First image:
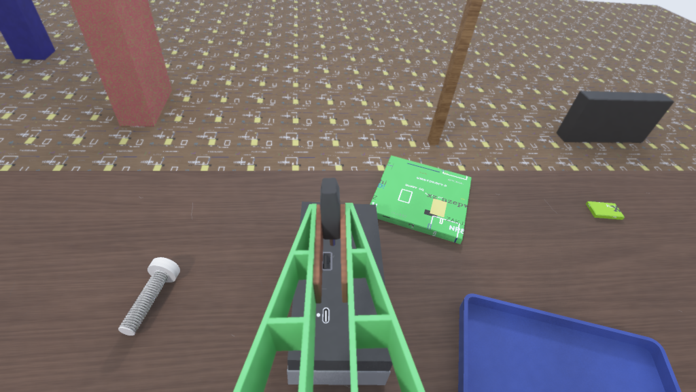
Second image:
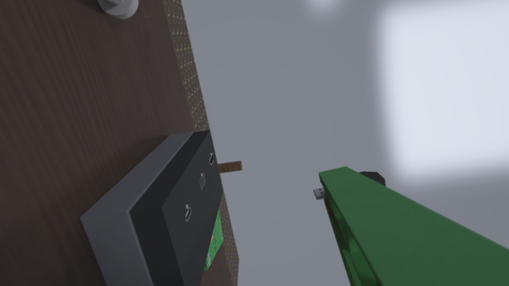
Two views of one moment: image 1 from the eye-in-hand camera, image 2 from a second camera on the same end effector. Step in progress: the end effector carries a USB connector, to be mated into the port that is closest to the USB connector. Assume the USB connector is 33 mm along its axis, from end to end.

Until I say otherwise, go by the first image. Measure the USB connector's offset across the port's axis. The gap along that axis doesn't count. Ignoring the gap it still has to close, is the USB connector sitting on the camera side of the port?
No
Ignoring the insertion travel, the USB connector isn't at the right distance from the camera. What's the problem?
It's too far from the camera.
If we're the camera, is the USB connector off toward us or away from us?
away from us
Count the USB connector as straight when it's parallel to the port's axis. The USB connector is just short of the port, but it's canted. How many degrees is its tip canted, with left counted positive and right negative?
-6°
